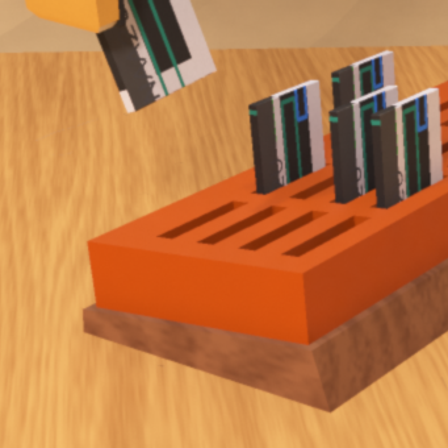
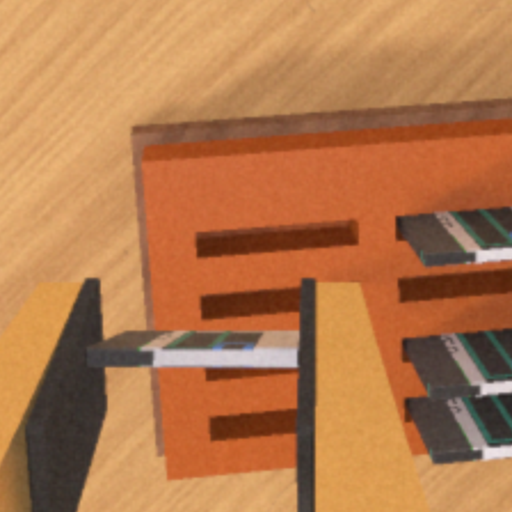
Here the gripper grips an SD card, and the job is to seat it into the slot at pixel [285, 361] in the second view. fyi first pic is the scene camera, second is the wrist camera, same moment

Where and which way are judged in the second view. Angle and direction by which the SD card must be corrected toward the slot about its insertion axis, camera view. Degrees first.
4° counterclockwise

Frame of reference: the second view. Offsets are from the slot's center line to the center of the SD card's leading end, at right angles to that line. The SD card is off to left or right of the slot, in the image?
Left

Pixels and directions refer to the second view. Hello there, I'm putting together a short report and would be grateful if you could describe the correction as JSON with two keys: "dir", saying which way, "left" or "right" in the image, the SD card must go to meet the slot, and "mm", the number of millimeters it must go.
{"dir": "right", "mm": 9.7}

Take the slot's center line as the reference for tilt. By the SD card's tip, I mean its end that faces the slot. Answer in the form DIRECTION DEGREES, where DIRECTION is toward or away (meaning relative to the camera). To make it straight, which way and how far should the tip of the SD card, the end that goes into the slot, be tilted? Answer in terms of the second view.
toward 16

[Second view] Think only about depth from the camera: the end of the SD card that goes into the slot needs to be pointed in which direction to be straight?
Toward the camera

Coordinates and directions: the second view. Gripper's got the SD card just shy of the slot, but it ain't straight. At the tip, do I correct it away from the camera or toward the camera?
Toward

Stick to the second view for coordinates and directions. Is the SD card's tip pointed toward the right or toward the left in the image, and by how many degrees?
Toward the right, 4°

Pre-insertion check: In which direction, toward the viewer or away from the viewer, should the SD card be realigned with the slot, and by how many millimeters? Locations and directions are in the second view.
Away from the viewer, 16.3 mm

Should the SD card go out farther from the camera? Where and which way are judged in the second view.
Yes

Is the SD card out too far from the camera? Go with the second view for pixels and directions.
No
